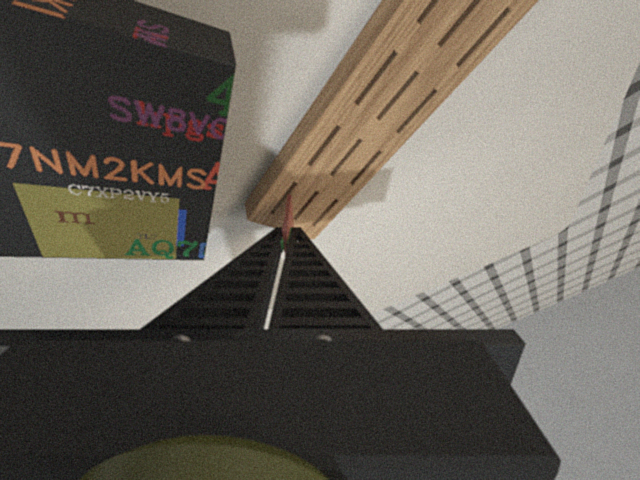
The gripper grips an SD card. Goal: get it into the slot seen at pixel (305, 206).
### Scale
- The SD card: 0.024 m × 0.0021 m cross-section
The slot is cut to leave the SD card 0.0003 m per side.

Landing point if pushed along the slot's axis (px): (290, 209)
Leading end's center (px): (291, 212)
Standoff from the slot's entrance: 2.6 mm
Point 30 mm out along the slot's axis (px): (317, 247)
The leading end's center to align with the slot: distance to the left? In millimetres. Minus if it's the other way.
-8.6
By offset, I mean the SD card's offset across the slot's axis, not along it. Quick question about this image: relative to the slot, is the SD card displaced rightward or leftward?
It's displaced leftward.
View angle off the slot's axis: 46°
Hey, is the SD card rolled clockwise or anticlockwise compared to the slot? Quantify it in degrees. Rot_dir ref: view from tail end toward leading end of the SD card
36° anticlockwise
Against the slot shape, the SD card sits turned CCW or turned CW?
CCW
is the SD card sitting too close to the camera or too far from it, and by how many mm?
too close to the camera, 1.3 mm
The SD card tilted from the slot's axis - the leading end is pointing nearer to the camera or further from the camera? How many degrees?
13° further
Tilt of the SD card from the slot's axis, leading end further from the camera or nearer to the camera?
Further
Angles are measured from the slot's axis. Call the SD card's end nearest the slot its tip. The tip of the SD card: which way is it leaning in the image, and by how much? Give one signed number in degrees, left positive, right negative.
-12°
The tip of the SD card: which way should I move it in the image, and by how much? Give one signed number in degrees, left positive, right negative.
12°
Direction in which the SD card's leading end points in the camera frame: [0.00, -0.65, 0.76]
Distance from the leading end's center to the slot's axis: 8.7 mm
